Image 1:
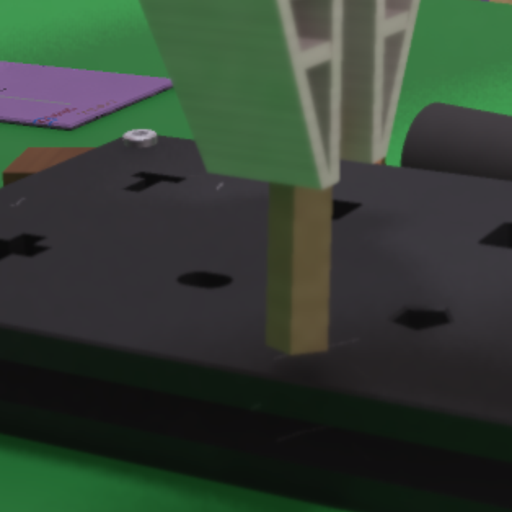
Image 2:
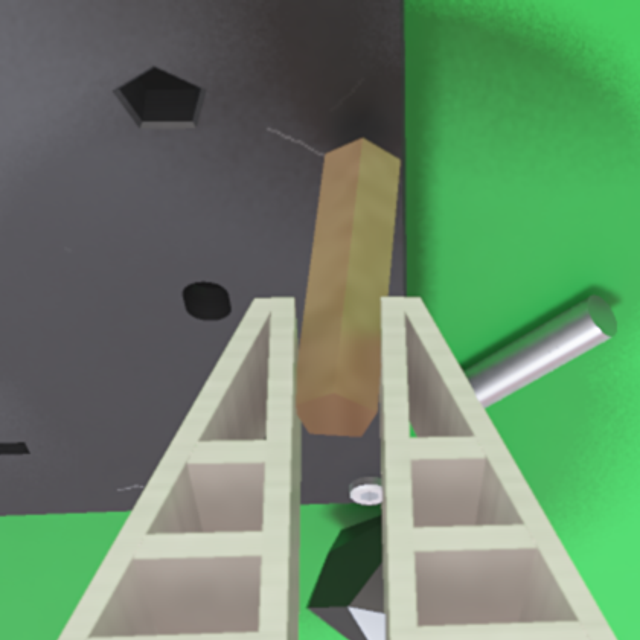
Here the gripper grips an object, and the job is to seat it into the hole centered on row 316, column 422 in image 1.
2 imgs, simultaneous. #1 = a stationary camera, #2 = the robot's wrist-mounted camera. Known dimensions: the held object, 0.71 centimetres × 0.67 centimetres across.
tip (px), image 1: [299, 344]
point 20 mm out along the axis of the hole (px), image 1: [419, 158]
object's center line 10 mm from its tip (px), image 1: [301, 258]
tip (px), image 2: [362, 165]
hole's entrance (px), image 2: [161, 101]
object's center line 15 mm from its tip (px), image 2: [348, 290]
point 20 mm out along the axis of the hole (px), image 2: [144, 276]
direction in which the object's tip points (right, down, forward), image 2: [0.02, -0.83, 0.56]
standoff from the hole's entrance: 2 mm
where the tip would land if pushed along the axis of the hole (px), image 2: [362, 146]
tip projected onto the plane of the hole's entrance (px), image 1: [299, 363]

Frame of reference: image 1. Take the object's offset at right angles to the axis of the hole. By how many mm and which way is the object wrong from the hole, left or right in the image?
14 mm left

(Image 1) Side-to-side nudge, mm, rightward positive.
14 mm

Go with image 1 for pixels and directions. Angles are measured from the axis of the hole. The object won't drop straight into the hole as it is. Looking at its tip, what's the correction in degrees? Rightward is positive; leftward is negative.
+4°

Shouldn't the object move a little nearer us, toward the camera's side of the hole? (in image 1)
No

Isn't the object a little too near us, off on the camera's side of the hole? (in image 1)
Yes

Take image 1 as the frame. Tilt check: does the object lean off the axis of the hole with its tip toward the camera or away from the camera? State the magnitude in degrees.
toward, 4°

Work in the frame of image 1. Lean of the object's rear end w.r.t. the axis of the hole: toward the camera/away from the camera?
away
